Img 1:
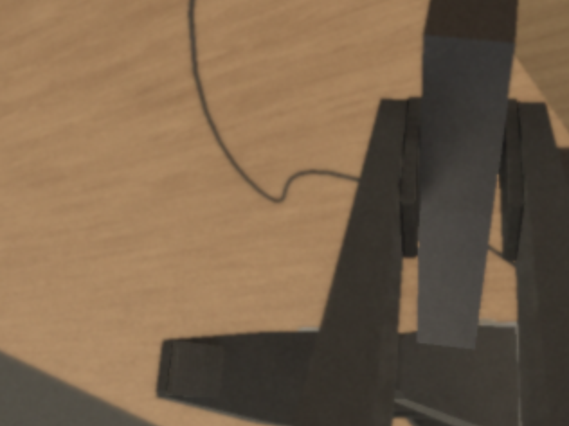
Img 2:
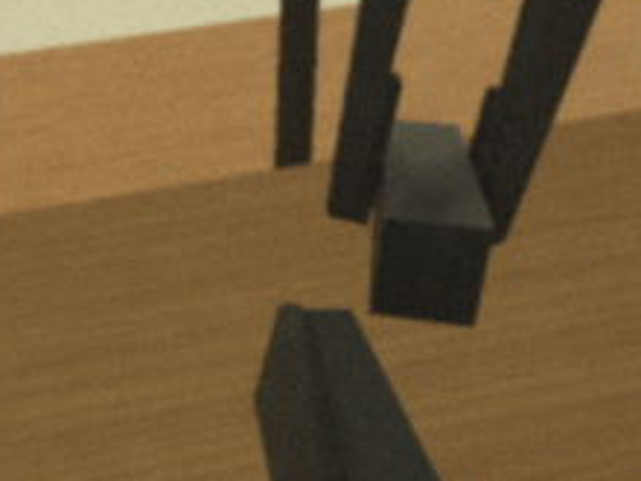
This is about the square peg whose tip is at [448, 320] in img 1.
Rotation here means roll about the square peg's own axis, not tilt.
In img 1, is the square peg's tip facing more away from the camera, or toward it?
Away

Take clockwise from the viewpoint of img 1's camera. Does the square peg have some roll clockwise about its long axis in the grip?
Yes
